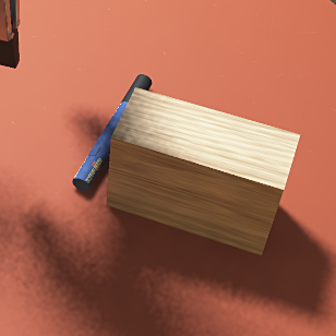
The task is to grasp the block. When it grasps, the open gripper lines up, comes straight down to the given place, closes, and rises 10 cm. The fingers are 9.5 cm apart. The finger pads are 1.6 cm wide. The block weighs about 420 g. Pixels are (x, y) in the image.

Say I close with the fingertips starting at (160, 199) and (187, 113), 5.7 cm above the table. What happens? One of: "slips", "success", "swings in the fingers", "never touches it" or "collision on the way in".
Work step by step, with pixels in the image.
Way in: clear.
The fingers overlap it by 3.2 cm from their tips.
Width at the pads: 5.8 cm
Once gripped, the pads press on it head-on.
Weight: about 420 g
Center of mass: (198, 171), 2.2 cm horizontally from the middle of where it's gripped
The pads can hold that.
Answer: success
